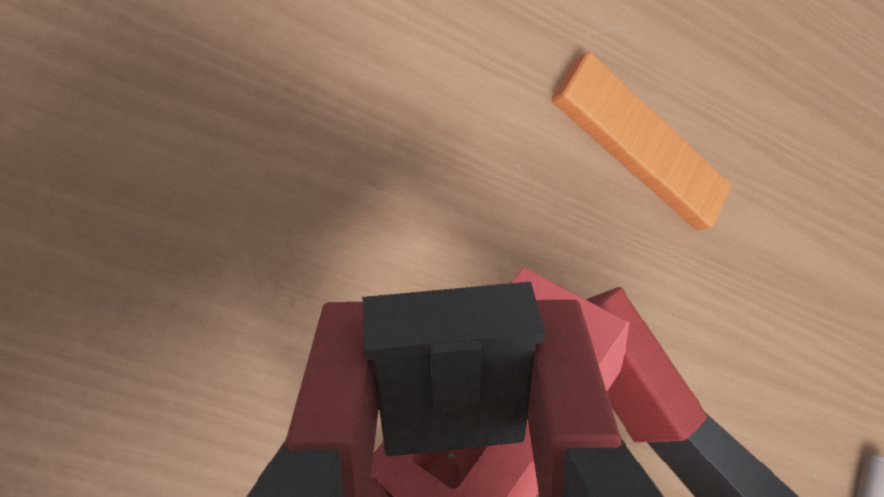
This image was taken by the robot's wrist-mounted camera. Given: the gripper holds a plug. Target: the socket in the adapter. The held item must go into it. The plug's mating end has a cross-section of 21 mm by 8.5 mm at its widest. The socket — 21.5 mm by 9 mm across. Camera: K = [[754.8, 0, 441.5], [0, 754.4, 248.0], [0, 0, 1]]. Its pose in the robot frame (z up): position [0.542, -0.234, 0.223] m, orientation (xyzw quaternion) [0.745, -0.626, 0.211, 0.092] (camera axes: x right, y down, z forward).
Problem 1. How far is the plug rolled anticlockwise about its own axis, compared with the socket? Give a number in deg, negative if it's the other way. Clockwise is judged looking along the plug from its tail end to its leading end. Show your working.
Across its leading end, its midline runs from (383, 432) to (520, 418)
Matched to the socket, that would run from (408, 475) to (492, 380)
So it's rolled about 46° clockwise
Final answer: -46
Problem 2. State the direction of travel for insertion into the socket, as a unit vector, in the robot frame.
[-0.41, -0.54, -0.73]
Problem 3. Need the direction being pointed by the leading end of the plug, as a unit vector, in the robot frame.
[-0.56, -0.44, -0.71]
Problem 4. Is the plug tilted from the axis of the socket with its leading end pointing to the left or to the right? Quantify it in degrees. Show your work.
Leading end at (452, 425)
20 mm back along its center line: (451, 342)
If it were straight, that would be at (435, 362)
The difference has a component of 19.7 px to the right
At about 7.57 px/mm, that's 19.7 / 7.57 = 2.6 mm
Its tail end leans asin(2.6 / 20) = 7° that way, so its leading end points to the left
Final answer: 7° left
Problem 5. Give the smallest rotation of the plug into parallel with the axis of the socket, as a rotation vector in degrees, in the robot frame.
[-4, -7, 7]
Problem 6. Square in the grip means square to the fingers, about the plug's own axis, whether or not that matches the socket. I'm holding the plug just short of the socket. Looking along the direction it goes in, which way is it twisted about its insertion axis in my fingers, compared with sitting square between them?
Counterclockwise
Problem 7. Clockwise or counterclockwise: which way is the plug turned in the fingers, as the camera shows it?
counterclockwise
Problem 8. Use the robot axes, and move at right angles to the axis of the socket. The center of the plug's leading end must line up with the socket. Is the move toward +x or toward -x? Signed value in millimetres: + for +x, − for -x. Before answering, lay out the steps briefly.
Move to the right ≈ 3.2 mm, along [0.35, -0.84, 0.42]
Move away from the viewer ≈ 2.7 mm, along [0.84, 0.08, -0.53]
x: 3.2 × 0.35 + 2.7 × 0.84 = 3.4 mm
Final answer: 3.4
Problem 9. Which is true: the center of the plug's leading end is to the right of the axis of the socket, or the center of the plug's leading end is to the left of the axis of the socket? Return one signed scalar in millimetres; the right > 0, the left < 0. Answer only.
-3.2
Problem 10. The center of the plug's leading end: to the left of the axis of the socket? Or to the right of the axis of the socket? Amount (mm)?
3.2 mm left
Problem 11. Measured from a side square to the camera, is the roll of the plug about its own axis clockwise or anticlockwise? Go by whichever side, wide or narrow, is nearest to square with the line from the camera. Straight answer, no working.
Anticlockwise
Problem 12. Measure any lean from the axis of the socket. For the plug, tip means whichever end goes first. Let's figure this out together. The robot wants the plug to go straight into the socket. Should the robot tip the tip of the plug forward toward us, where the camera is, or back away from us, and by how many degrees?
Back away from us, 8 degrees.
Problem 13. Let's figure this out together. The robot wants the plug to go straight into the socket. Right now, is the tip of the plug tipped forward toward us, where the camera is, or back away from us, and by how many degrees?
Forward toward us, 8 degrees.
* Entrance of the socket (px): (472, 421)
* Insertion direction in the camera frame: [0.12, 0.60, 0.79]
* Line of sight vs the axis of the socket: 24°
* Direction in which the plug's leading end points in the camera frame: [0.02, 0.72, 0.70]
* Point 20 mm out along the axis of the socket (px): (459, 361)
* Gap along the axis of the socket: 6.0 mm
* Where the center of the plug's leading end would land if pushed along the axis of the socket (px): (456, 441)
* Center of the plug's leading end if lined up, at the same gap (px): (468, 405)
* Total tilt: 11°
